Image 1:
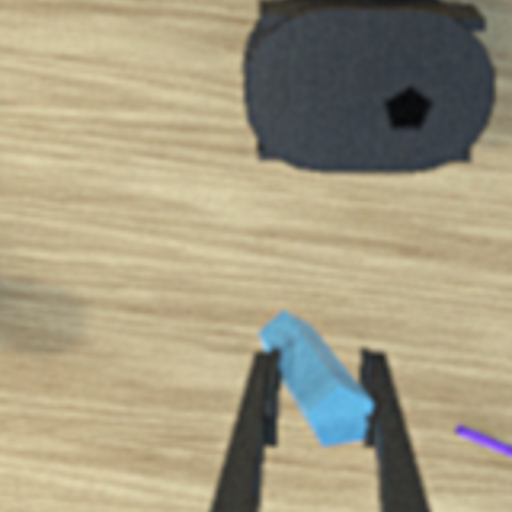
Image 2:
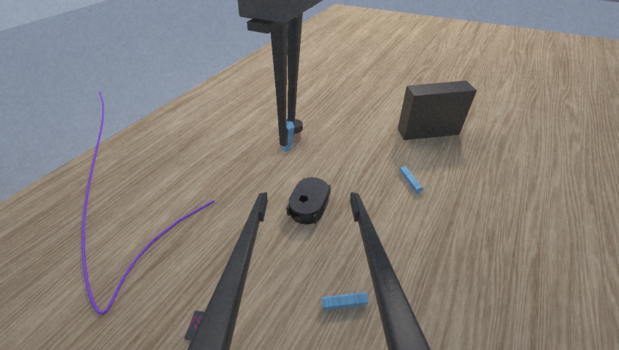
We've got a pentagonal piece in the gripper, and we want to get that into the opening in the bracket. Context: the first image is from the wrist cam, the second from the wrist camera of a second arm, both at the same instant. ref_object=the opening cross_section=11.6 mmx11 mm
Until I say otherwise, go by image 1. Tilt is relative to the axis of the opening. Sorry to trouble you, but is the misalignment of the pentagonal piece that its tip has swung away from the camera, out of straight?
Yes
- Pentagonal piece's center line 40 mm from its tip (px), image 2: (288, 125)
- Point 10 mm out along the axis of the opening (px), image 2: (303, 193)
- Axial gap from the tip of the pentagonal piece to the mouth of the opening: 44.2 mm
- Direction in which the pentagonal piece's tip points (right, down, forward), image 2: [-0.14, 0.50, 0.85]
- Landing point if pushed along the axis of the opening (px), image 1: (276, 232)
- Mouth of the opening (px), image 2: (303, 198)
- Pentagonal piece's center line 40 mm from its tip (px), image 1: (340, 416)

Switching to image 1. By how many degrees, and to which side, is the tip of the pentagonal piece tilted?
13° to the left

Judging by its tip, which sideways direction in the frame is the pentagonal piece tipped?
Left
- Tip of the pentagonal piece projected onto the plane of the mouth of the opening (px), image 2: (289, 175)
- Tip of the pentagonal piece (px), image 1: (285, 337)
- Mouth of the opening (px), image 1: (408, 109)

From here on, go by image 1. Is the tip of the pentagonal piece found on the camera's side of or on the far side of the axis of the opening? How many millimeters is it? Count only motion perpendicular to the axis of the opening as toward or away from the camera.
Far side, 23.5 mm

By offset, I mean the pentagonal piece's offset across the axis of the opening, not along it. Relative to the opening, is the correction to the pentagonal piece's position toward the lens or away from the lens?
Toward the lens
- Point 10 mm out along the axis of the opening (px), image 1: (415, 126)
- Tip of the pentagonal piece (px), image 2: (286, 147)

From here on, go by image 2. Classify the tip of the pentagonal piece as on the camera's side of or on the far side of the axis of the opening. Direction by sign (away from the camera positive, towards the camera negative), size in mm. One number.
41.0

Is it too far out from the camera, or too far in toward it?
Too far out from the camera, 41.0 mm.
